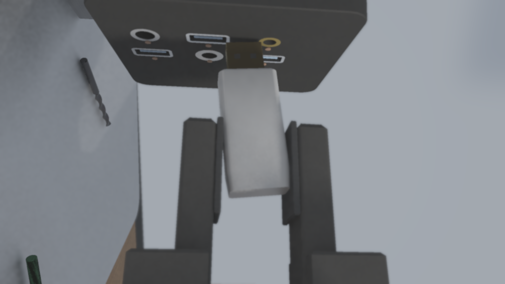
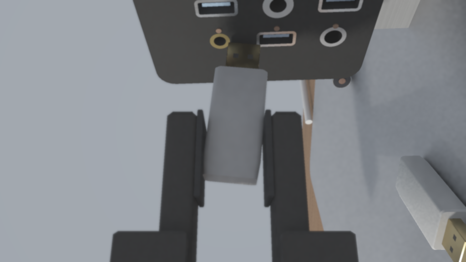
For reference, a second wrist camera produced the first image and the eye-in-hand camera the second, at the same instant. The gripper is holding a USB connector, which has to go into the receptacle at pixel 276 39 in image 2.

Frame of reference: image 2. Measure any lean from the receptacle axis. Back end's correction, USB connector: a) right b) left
a

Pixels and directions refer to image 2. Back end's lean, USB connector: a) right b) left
b

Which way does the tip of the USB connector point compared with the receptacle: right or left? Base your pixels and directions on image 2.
Right

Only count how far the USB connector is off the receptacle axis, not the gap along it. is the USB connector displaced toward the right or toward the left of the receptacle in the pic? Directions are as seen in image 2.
toward the left

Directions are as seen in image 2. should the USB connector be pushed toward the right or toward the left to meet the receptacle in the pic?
toward the right

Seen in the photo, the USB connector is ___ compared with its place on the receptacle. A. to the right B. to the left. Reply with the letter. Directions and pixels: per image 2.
B

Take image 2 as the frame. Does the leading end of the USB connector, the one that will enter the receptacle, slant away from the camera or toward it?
toward
